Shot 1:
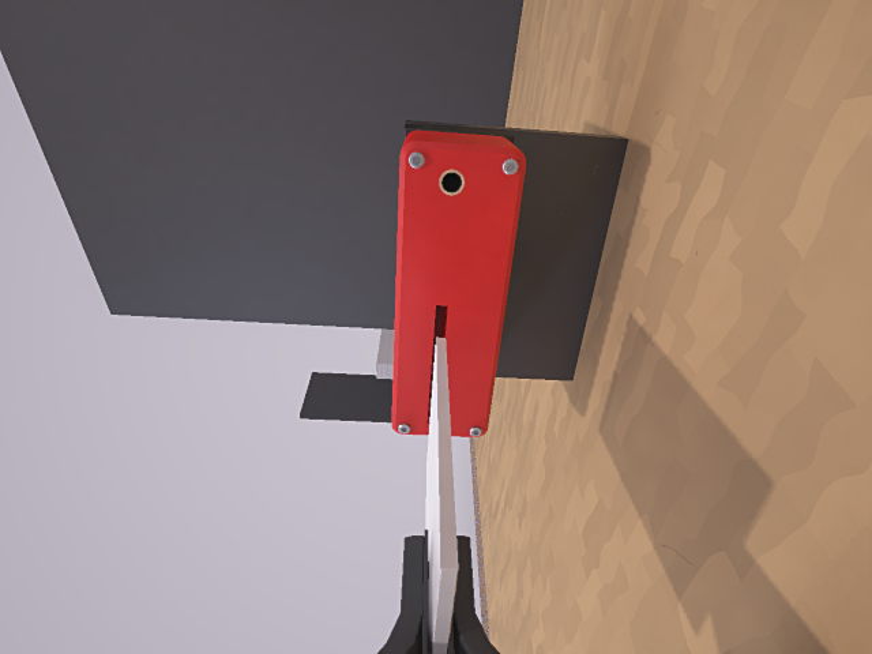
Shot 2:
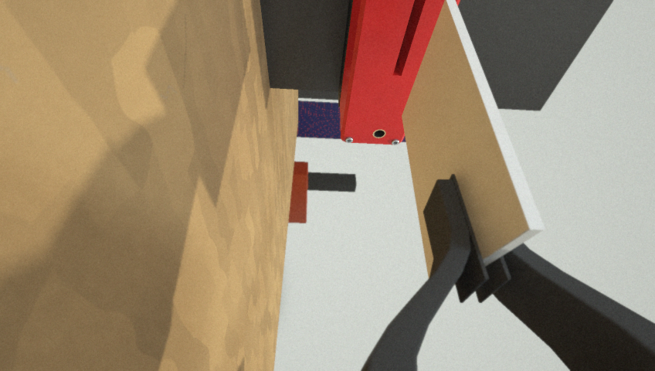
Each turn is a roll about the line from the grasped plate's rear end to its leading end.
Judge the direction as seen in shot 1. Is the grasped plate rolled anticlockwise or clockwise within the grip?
Clockwise
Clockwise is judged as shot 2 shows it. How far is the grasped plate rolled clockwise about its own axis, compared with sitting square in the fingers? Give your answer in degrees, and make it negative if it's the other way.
4
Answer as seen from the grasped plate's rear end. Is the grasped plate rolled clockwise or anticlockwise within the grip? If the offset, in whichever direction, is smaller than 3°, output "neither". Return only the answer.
Clockwise
